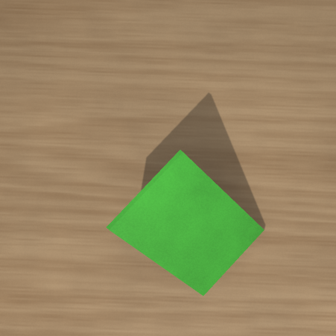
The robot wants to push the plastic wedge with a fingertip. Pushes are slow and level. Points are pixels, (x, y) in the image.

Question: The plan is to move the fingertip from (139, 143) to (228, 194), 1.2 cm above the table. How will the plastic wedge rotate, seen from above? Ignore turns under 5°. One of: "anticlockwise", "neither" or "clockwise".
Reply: clockwise
